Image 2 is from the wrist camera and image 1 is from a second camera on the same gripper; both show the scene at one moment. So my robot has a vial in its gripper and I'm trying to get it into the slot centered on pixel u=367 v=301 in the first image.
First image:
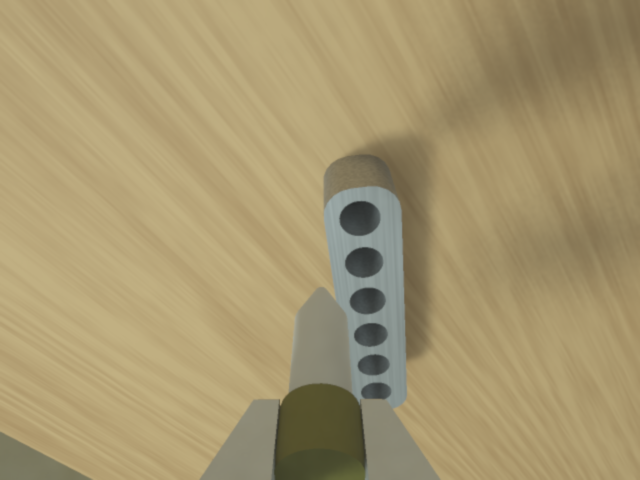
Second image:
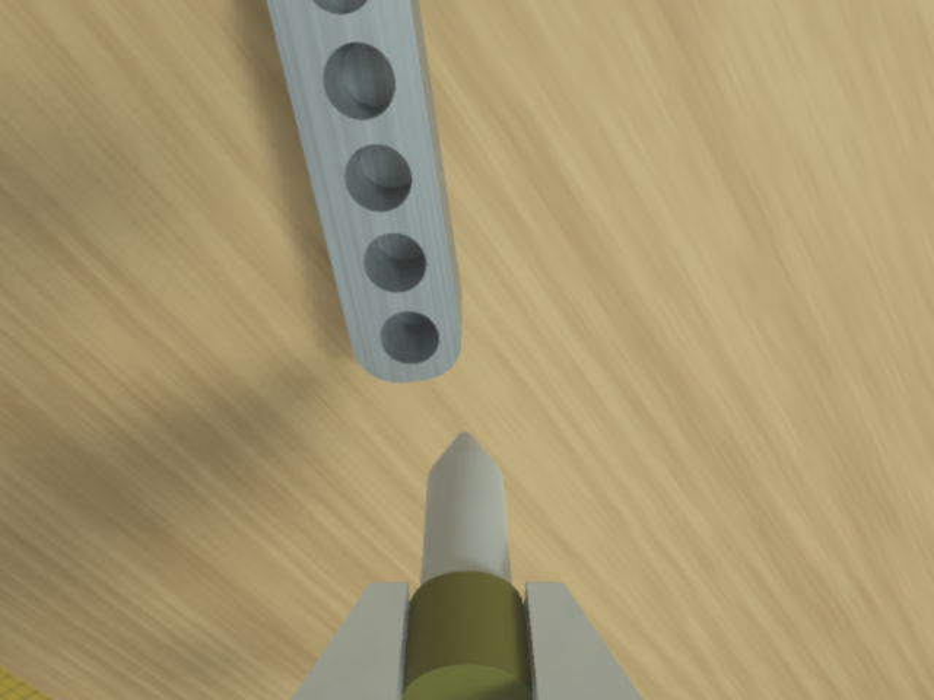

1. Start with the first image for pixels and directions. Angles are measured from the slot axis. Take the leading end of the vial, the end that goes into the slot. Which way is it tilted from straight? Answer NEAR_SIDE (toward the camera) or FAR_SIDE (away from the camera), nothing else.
FAR_SIDE
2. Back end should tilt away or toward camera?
away
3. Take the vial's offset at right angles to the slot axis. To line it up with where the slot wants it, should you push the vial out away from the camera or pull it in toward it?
Push out
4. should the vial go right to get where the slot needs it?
yes
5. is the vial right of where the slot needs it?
no
